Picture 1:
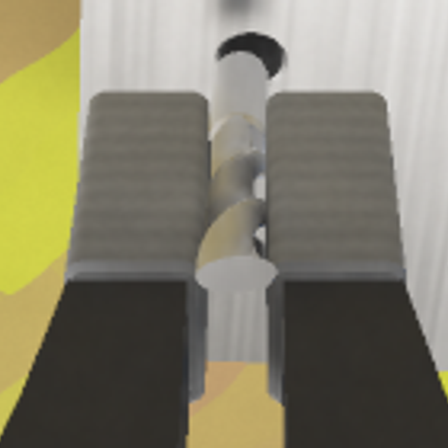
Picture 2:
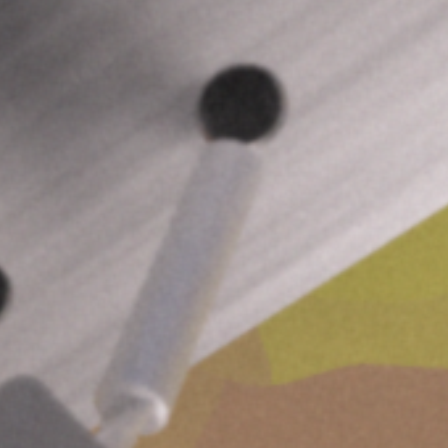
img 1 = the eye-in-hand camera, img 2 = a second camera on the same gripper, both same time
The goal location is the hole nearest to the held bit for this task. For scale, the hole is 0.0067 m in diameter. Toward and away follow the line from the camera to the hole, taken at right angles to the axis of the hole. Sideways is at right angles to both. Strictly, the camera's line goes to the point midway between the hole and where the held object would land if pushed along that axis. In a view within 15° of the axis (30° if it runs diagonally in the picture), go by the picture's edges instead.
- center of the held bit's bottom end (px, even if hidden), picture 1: (240, 77)
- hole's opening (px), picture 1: (250, 61)
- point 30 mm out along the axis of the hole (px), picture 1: (249, 279)
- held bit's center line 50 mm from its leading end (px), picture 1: (237, 224)
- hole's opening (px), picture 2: (241, 109)
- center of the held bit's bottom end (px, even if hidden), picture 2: (232, 163)
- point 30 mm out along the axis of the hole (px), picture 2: (305, 275)
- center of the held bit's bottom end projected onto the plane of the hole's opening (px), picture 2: (223, 137)
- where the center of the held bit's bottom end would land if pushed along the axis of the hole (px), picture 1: (241, 42)

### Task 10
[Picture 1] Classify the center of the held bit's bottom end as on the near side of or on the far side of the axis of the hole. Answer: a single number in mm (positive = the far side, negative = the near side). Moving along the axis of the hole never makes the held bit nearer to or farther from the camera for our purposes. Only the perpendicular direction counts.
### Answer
-2

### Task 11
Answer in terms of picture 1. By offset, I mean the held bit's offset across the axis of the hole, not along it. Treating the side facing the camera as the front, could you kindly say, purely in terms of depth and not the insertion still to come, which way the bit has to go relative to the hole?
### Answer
Toward the back

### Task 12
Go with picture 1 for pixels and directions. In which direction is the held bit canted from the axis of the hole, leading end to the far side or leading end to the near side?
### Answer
far side

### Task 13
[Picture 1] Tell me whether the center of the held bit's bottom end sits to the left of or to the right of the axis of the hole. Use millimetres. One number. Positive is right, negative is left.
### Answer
-1

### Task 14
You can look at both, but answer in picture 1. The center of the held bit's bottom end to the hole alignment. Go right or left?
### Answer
right

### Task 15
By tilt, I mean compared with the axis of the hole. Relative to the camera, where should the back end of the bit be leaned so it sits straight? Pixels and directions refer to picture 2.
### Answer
Toward the camera
